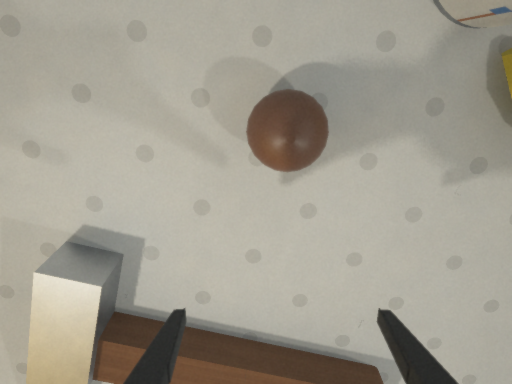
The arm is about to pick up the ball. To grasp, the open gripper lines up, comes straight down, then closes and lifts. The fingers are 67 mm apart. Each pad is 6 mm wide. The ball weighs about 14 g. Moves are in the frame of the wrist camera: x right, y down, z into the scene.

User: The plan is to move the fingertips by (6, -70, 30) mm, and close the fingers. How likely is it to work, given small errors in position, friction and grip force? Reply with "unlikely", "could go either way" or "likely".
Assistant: likely

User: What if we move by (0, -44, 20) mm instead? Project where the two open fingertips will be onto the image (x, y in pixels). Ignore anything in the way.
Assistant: (195, 187) and (361, 188)

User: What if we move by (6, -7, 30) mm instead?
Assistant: (213, 274) and (368, 274)

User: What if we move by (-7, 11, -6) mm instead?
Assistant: (161, 354) and (361, 354)

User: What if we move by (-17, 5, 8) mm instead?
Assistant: (145, 321) and (325, 321)

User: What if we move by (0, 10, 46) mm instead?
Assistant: (204, 303) and (345, 303)

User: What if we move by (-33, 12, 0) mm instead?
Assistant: (92, 348) and (283, 348)

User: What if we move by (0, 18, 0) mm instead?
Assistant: (186, 366) and (377, 366)

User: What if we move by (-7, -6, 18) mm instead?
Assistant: (175, 285) and (344, 286)
